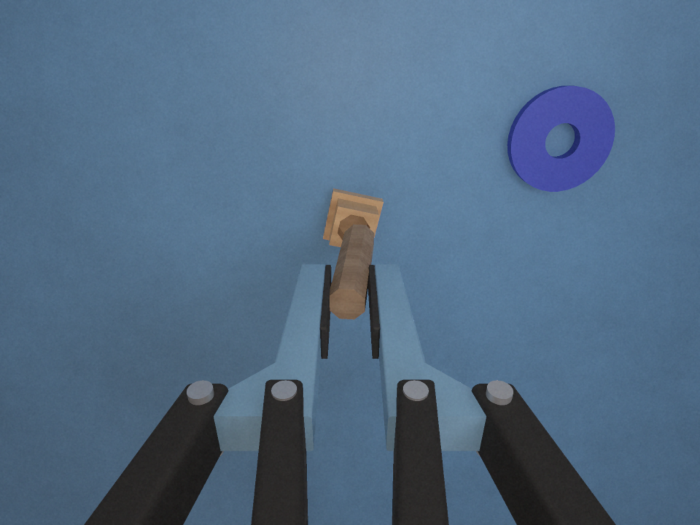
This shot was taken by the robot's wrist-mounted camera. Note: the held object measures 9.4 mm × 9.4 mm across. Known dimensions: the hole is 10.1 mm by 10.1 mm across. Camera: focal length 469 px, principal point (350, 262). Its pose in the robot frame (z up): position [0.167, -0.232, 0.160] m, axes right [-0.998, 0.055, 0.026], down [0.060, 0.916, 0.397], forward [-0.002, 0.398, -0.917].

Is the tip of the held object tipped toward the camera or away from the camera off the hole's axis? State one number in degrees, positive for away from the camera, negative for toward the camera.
-7

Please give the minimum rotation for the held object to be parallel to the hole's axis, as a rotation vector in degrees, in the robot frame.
[7, -8, 0]

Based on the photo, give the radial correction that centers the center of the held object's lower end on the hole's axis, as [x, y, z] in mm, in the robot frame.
[1.6, -0.4, 0.0]

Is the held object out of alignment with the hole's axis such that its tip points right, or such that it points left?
right

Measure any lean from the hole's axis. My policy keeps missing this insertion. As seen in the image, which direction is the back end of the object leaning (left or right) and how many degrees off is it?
Left, 9 degrees

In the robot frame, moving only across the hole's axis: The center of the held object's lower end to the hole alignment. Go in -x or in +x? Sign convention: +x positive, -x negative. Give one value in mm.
1.6

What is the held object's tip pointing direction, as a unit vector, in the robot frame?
[-0.14, -0.13, -0.98]

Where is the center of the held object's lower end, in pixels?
(359, 237)

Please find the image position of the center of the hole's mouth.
(353, 230)

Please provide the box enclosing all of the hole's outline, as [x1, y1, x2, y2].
[337, 214, 369, 245]

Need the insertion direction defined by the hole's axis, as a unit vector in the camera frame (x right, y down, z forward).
[-0.03, -0.40, 0.92]

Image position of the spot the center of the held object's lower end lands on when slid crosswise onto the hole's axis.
(354, 237)

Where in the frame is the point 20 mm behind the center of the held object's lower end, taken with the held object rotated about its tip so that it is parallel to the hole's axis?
(362, 262)

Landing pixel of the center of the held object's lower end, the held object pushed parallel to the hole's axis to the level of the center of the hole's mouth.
(358, 231)

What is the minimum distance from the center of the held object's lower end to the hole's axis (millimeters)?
1.6

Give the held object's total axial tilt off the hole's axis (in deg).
11
